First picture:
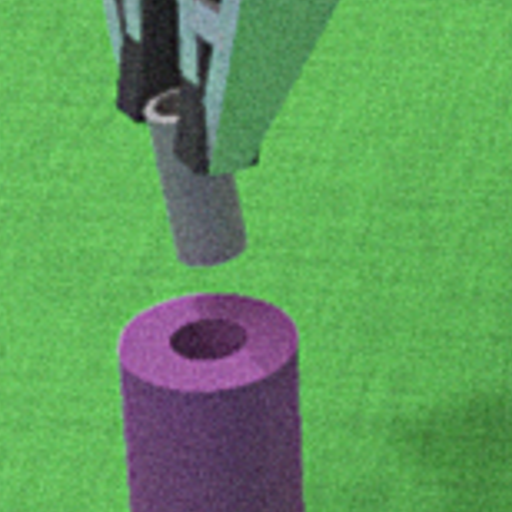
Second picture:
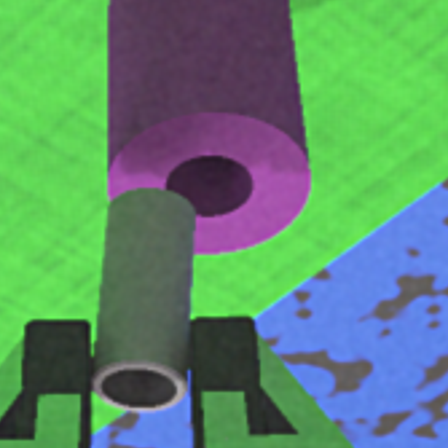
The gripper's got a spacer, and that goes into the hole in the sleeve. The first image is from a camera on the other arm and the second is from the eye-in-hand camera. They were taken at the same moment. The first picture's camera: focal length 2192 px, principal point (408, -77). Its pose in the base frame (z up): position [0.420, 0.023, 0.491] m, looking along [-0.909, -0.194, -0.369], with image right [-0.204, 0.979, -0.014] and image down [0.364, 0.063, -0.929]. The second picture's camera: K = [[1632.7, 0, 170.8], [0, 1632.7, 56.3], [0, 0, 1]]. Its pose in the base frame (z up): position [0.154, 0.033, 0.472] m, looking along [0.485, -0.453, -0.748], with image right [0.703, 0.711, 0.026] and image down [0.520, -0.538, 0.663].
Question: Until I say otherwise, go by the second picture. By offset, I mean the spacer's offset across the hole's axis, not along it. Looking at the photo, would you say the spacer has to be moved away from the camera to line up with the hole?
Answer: Yes
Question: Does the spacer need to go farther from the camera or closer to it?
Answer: Farther from the camera, by 4.0 mm.
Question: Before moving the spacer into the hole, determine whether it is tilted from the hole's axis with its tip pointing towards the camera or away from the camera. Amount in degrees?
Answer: towards, 6°
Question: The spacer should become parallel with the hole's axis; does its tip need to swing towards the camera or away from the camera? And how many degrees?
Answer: away, 6°
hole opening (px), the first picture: (208, 339)
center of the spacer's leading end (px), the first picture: (212, 248)
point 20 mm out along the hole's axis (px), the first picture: (198, 167)
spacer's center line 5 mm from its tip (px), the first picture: (203, 207)
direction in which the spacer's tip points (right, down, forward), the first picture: [0.15, 0.92, 0.36]
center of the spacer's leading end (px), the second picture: (151, 214)
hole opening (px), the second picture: (209, 186)
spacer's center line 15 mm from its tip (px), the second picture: (140, 365)
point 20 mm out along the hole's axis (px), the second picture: (219, 362)
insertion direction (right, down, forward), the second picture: [-0.03, -0.66, 0.75]
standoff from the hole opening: 6.9 mm
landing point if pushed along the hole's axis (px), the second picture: (150, 158)
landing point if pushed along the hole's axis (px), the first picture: (215, 305)
